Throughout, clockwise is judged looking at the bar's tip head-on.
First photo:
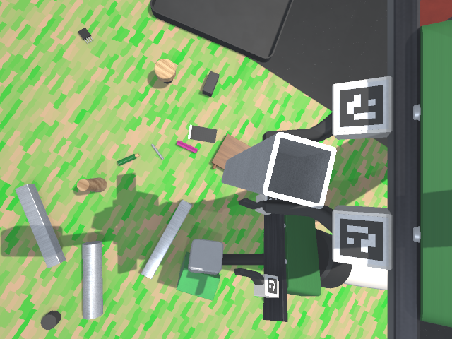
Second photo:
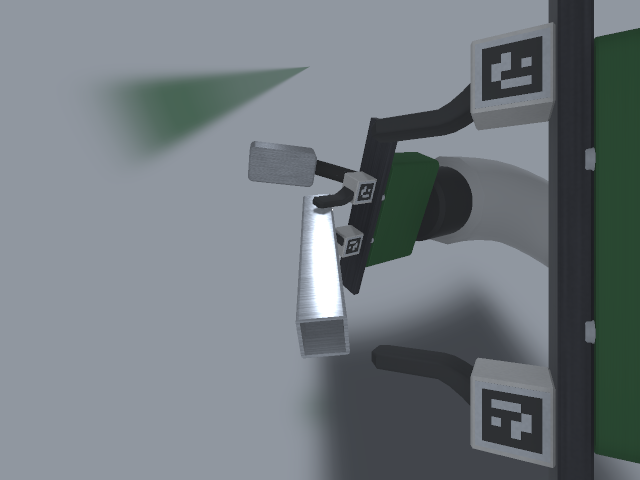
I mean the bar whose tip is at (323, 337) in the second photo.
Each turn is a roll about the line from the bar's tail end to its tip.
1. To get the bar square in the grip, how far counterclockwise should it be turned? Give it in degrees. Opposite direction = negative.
-15
